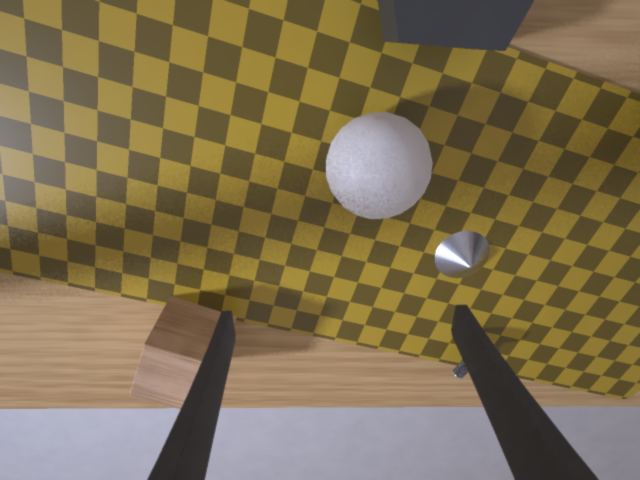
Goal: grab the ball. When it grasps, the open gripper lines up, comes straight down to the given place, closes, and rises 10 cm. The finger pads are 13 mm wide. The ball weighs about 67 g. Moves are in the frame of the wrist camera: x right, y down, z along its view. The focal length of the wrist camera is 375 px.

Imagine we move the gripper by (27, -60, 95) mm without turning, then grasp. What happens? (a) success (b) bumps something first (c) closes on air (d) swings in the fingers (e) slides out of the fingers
a
